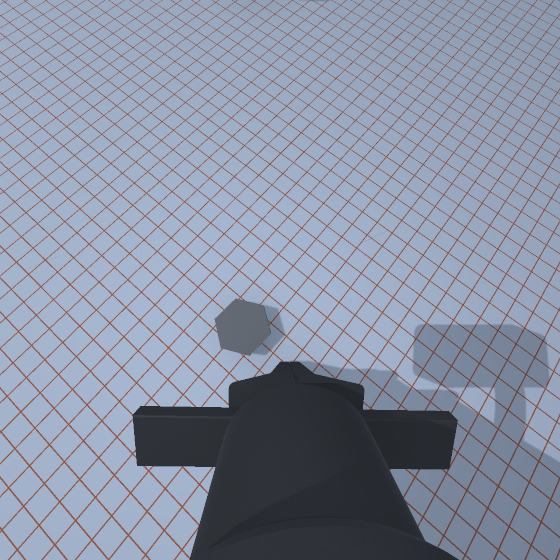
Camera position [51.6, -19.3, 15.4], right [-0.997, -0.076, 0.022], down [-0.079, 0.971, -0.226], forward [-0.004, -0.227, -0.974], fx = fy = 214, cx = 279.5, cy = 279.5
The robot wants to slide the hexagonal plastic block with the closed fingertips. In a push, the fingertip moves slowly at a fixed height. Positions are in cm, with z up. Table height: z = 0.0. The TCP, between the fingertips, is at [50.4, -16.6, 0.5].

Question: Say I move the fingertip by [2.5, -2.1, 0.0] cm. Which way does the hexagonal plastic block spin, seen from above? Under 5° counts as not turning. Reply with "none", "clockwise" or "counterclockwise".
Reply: none

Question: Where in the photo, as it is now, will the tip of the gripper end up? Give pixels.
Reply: [253, 335]

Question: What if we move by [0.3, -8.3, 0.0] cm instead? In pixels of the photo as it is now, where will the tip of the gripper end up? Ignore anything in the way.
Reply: [292, 251]
